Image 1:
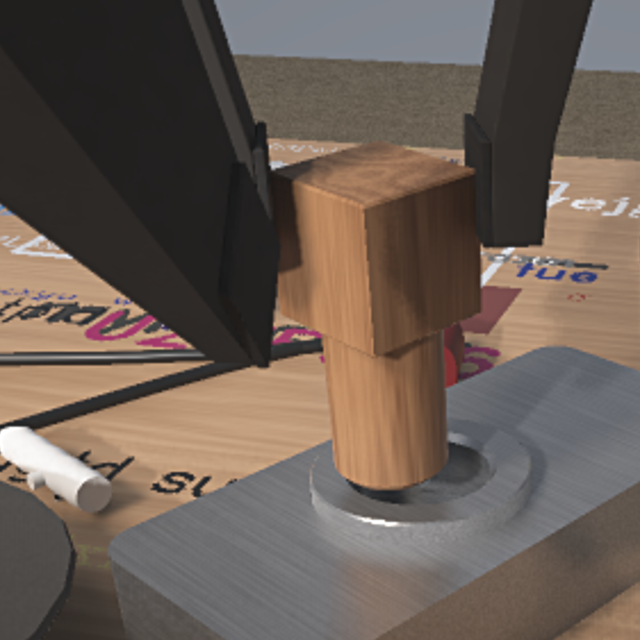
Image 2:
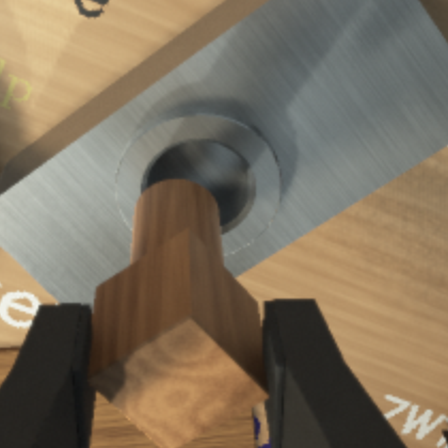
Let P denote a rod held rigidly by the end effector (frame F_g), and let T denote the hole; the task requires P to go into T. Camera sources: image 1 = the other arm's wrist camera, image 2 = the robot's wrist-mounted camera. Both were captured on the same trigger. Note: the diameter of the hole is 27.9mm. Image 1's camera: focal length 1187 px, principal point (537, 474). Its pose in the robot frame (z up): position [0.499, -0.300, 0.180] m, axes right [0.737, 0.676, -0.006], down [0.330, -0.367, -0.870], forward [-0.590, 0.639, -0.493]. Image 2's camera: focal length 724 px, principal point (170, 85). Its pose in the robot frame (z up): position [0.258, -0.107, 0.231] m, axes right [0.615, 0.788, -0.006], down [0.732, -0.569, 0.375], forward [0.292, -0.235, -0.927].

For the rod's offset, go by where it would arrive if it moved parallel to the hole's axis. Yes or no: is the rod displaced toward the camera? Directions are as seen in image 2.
No
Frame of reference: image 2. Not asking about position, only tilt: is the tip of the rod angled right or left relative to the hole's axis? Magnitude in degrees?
Left, 0.3°
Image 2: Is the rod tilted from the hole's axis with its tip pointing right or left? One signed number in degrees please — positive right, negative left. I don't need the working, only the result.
-0.3
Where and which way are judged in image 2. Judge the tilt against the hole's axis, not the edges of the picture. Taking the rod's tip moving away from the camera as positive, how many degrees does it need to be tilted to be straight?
2.6°
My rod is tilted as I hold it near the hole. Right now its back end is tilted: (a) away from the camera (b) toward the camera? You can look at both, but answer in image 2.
a
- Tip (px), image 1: (392, 465)
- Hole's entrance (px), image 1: (421, 465)
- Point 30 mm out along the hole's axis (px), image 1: (412, 327)
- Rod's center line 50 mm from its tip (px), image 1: (375, 222)
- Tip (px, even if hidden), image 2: (176, 210)
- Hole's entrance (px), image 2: (198, 190)
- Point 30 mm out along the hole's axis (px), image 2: (202, 257)
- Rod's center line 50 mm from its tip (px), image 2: (178, 352)
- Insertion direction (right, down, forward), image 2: [0.01, -0.37, 0.93]
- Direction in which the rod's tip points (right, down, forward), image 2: [0.00, -0.42, 0.91]
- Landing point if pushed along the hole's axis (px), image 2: (176, 204)
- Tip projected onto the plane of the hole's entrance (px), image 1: (393, 479)
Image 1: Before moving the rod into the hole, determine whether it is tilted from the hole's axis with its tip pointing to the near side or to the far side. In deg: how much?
Far side, 2.5°
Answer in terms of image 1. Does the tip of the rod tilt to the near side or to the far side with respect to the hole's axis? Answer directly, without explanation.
Far side
